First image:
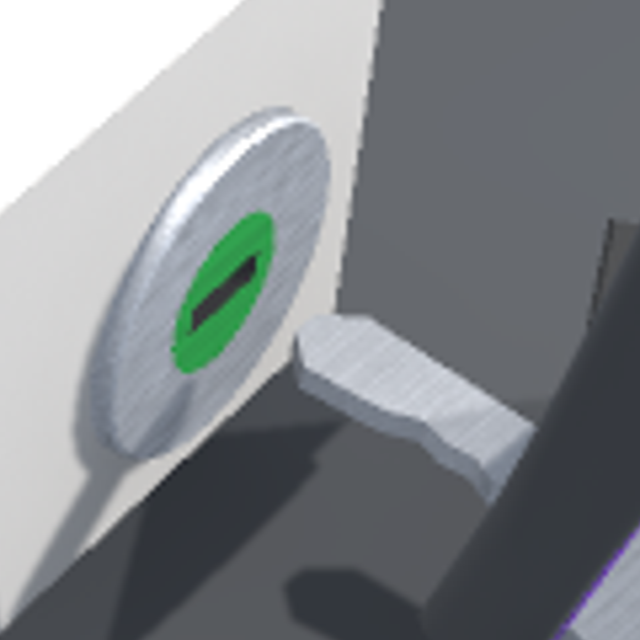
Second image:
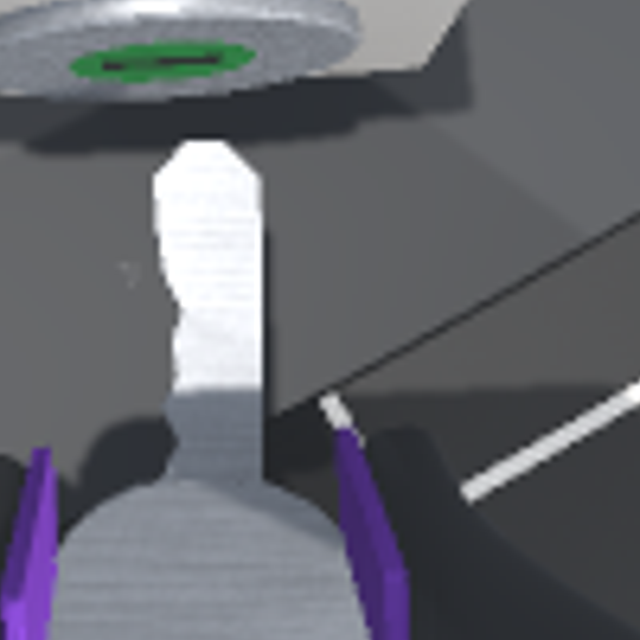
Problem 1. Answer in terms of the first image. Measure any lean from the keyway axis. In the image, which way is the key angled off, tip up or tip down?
Tip up
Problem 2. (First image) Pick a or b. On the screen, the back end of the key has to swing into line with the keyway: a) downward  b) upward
b
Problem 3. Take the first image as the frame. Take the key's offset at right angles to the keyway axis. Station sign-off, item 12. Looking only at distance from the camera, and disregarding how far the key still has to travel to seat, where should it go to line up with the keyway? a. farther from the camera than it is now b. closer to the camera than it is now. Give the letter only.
b
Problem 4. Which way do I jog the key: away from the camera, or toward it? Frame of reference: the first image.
toward
